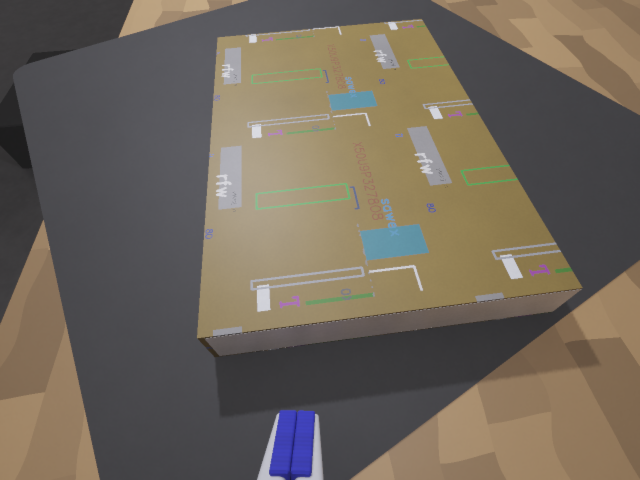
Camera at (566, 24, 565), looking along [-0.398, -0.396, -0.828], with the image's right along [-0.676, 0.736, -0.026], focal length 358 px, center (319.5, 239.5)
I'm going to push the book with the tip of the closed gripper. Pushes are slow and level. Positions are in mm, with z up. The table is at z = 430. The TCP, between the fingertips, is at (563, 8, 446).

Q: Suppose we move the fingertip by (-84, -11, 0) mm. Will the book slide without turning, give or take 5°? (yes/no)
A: no

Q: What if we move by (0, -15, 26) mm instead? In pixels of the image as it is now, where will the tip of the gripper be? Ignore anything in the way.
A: (248, 370)

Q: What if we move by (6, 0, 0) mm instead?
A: (282, 444)

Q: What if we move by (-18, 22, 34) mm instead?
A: (419, 417)
